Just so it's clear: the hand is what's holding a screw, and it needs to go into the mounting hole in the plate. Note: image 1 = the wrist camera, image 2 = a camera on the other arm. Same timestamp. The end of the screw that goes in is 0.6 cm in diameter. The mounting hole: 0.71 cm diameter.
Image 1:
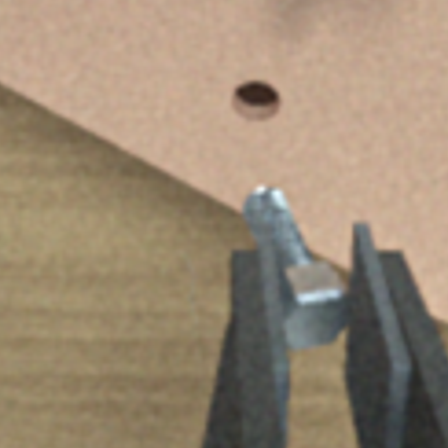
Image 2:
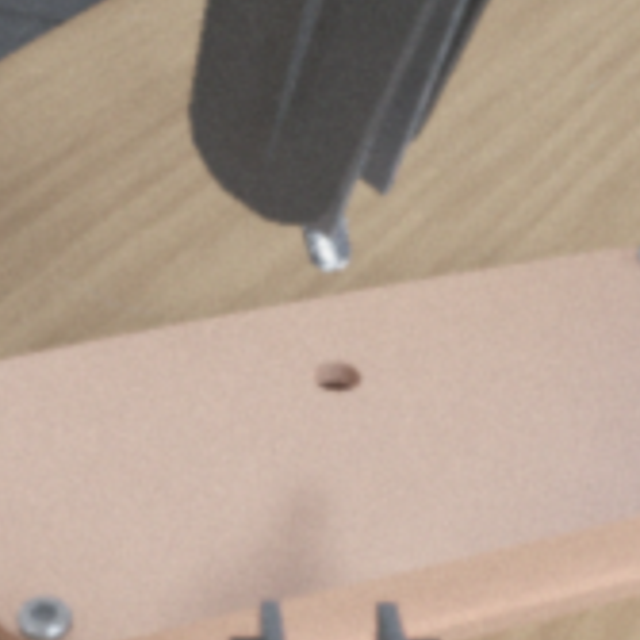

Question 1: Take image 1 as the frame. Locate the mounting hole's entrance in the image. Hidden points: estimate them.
[256, 101]
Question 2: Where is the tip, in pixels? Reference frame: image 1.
[262, 203]
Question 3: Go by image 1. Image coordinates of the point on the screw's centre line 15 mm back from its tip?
[297, 280]
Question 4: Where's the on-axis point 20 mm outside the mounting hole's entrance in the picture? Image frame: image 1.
[244, 190]
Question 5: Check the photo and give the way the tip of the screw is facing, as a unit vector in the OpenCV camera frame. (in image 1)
[-0.25, -0.68, 0.69]
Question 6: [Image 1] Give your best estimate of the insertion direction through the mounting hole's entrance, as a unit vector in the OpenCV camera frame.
[0.11, -0.70, 0.71]
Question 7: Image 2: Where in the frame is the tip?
[330, 254]
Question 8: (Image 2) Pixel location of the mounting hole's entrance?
[336, 376]
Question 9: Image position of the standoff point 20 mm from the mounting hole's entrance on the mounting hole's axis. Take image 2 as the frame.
[347, 257]
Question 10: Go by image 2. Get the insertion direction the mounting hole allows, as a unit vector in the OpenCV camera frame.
[-0.01, 0.67, 0.74]
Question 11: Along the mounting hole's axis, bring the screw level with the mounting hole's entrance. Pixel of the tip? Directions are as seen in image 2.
[319, 381]
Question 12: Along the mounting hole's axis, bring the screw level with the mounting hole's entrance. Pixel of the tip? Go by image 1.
[273, 108]
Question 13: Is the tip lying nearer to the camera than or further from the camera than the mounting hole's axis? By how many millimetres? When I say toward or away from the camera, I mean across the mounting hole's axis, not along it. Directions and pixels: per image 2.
1.6 mm nearer
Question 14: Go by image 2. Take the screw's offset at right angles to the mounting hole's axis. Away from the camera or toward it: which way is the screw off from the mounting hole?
toward
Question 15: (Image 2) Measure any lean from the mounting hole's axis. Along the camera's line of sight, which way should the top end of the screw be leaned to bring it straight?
Away from the camera
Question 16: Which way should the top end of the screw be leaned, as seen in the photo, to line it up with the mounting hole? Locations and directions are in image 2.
Right
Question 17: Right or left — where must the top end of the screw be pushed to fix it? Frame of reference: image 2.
It must be pushed to the right.
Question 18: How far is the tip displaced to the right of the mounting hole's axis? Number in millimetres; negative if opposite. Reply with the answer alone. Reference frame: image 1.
2.6
